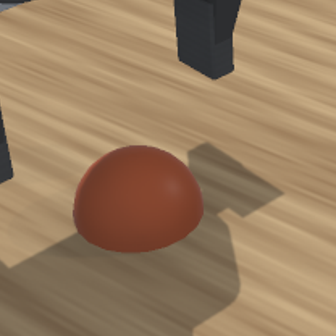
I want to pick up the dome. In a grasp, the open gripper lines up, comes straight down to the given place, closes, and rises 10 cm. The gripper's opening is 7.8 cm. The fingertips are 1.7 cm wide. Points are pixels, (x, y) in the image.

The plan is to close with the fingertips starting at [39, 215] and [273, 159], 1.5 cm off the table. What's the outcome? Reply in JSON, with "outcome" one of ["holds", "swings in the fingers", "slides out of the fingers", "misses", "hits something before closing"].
{"outcome": "slides out of the fingers"}
